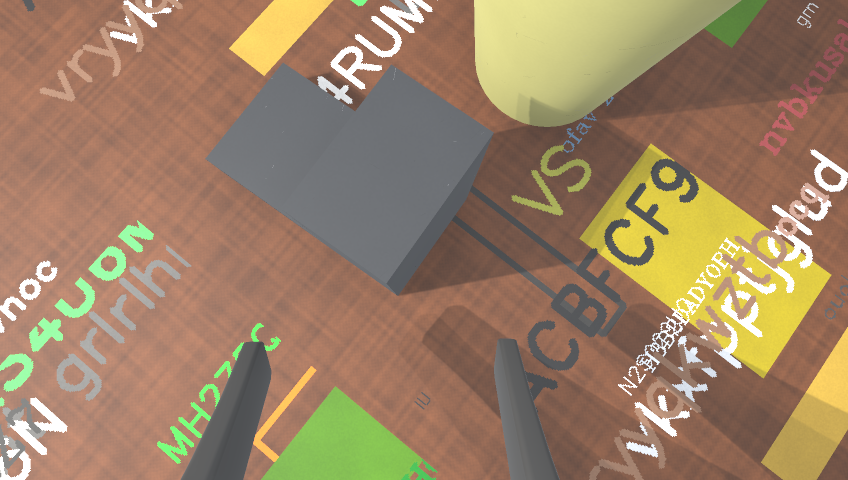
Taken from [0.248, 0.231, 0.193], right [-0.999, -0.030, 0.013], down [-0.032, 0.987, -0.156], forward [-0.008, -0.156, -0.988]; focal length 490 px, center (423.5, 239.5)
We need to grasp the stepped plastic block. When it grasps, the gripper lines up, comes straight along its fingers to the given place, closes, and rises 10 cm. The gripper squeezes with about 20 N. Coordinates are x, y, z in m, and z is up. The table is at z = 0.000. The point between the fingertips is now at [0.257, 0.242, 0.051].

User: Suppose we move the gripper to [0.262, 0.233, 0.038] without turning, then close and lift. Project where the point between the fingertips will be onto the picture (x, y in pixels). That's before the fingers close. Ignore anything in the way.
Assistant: [372, 321]

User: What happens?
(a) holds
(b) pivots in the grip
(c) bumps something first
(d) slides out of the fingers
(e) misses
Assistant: e
